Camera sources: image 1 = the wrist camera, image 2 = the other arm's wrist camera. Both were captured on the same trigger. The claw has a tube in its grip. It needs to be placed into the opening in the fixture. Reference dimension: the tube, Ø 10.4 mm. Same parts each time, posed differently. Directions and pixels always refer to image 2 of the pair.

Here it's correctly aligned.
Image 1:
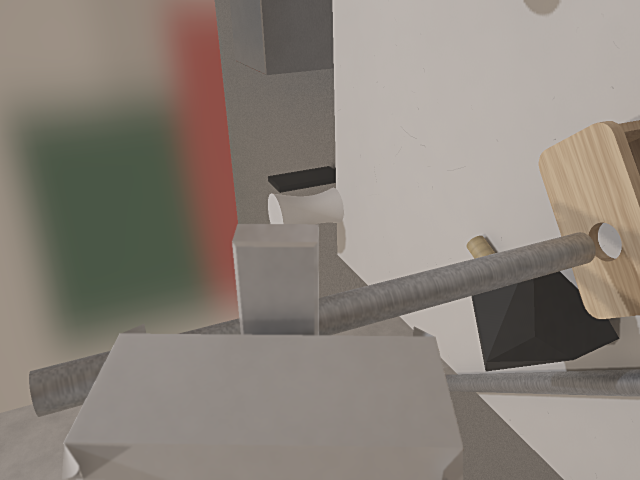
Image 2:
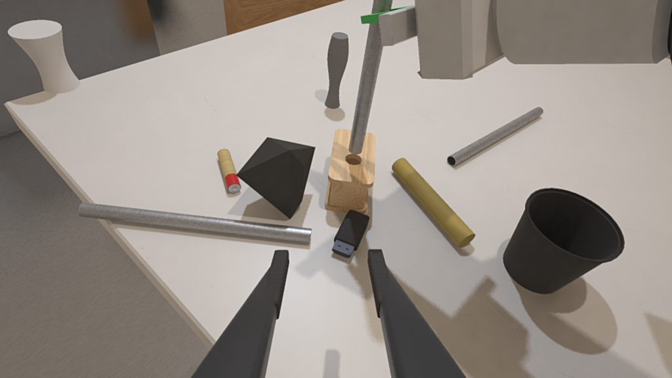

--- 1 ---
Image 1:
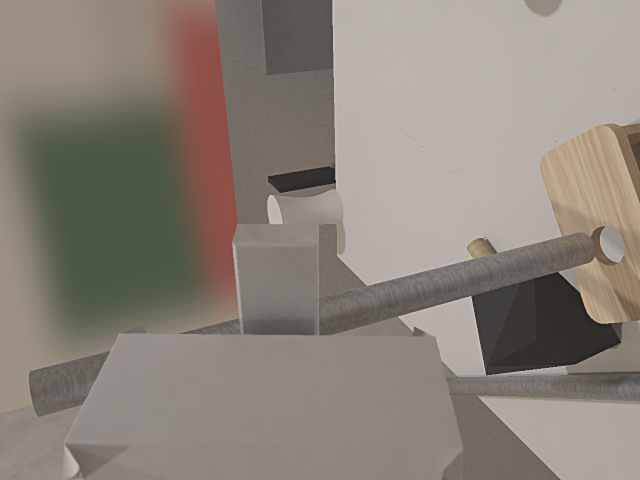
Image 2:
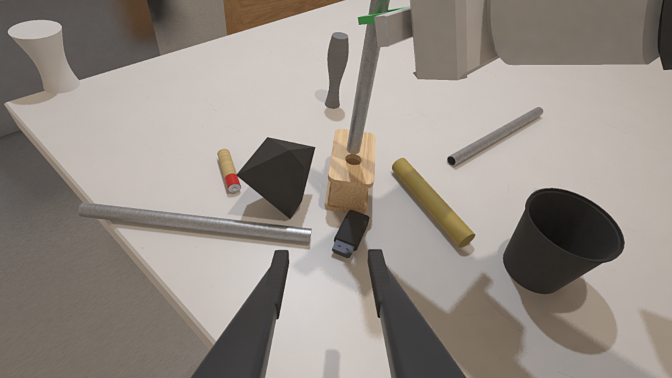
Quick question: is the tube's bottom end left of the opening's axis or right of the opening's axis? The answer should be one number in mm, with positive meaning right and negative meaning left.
-1.6
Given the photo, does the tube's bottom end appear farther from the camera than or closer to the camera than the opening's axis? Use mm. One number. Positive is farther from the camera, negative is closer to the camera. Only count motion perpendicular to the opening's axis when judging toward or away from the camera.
1.3
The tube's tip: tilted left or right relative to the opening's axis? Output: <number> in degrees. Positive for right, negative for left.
0
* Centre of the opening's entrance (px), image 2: (353, 159)
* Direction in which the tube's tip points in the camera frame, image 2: [-0.11, 0.69, 0.71]

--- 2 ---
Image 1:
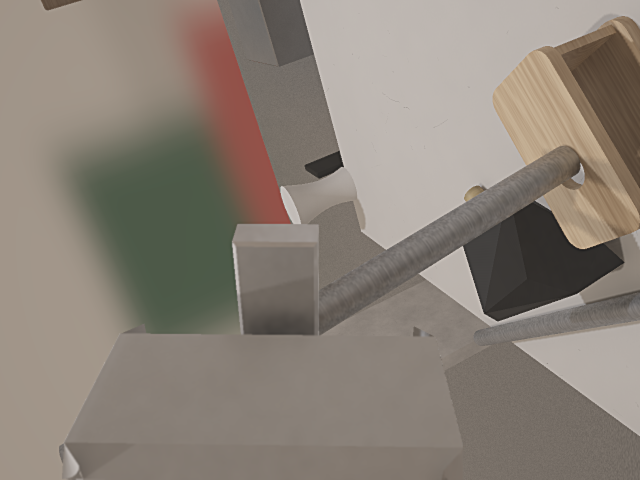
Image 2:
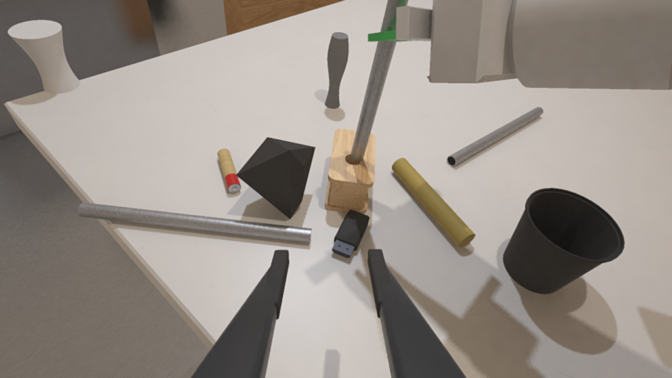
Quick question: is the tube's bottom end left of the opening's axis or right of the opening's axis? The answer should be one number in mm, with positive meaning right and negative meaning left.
2.2
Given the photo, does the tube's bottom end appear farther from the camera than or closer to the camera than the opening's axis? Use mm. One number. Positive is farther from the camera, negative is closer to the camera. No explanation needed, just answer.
3.0
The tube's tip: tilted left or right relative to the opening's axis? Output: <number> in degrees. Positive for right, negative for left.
-3
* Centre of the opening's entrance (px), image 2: (353, 159)
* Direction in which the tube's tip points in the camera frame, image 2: [-0.13, 0.61, 0.78]
